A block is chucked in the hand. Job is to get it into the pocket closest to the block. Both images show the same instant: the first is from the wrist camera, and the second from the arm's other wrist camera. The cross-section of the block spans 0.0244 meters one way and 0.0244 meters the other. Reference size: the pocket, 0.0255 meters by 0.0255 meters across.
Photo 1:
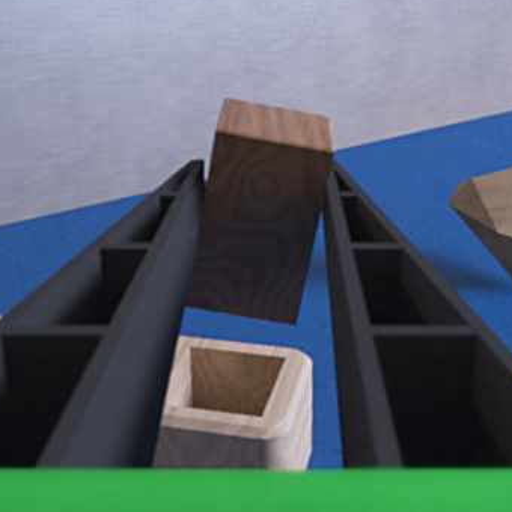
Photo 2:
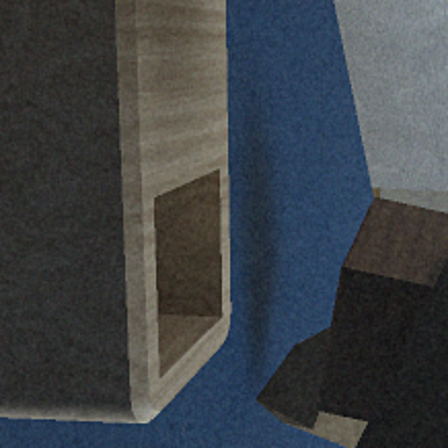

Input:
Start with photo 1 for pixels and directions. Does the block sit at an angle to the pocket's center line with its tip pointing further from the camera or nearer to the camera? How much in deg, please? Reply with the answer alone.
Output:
further, 2 deg
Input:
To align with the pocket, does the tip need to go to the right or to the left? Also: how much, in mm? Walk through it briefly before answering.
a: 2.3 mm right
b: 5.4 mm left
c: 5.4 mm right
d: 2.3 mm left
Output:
Tip at (243, 290), pocket at (223, 379)
Gap along the axis ≈ 22.8 mm
Pushed straight in, it lands at (245, 376)
Its miss has a component of 22.5 px to the right
Scale that way ≈ 4.18 px/mm
Offset = 22.5 / 4.18 = 5.4 mm
Final answer: b
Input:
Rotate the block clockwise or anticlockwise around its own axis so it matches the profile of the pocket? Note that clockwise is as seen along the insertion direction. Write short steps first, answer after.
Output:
Across its tip, its midline runs from (193, 282) to (293, 299)
Matched to the pocket, that would run from (196, 277) to (292, 304)
So it's rolled about 12° anticlockwise
Final answer: clockwise
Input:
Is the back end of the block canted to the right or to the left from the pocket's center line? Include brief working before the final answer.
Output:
Tip at (243, 290)
30 mm back along its center line: (266, 171)
If it were straight, that would be at (241, 168)
The difference has a component of 25.2 px to the right
At about 4.55 px/mm, that's 25.2 / 4.55 = 5.5 mm
Its back end leans asin(5.5 / 30) = 11° that way, so its tip points to the left
Final answer: right
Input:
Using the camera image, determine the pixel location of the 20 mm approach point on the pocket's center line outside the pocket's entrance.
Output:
(220, 304)
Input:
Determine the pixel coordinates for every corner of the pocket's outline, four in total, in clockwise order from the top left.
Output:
(189, 346), (286, 357), (262, 417), (153, 403)
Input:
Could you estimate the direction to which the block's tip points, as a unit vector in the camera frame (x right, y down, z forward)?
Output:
[-0.19, 0.92, 0.34]
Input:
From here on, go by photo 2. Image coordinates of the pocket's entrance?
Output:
(192, 264)
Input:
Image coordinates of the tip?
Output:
(345, 297)
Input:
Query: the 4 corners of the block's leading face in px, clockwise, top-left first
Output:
(372, 200), (349, 320), (316, 405), (341, 267)
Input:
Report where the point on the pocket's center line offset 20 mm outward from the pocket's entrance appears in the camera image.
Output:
(324, 270)
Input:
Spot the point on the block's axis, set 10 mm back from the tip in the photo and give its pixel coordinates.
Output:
(409, 311)
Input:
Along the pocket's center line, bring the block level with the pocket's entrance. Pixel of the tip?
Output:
(198, 291)
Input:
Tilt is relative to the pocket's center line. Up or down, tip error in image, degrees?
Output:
Up 10°
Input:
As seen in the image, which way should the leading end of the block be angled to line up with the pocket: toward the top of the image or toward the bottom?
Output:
bottom
